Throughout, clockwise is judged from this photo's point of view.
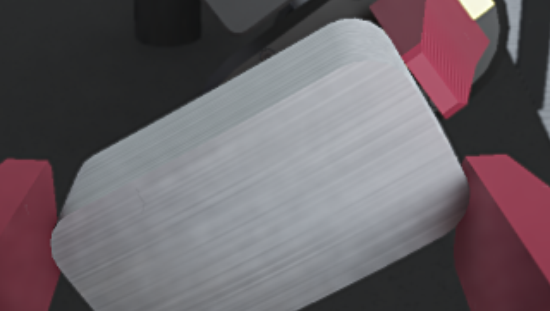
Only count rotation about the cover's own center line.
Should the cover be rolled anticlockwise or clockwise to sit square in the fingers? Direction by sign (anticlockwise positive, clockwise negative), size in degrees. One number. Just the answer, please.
-30.7
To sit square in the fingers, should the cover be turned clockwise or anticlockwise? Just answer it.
clockwise
